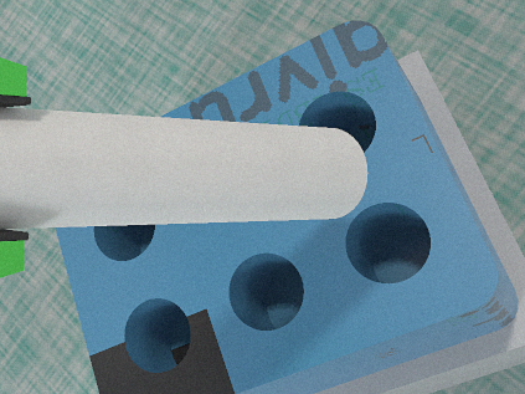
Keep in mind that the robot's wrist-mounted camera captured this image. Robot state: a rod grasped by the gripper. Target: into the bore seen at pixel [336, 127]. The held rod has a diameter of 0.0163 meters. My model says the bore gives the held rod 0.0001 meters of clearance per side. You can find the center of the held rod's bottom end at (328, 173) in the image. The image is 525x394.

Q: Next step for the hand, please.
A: Swing the rod's tail end 24° right and 9° up in the image, pivoting on its bottom. Move the rod 4.6 mm left and 18.1 mm up in the image. Then push it straight in.
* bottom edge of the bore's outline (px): (339, 164)
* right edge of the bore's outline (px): (375, 121)
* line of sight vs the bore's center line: 22°
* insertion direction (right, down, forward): [0.51, 0.25, 0.82]
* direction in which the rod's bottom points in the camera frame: [0.82, 0.02, 0.58]
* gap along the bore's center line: 28.9 mm
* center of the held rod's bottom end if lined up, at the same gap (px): (295, 84)
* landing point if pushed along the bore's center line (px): (366, 207)
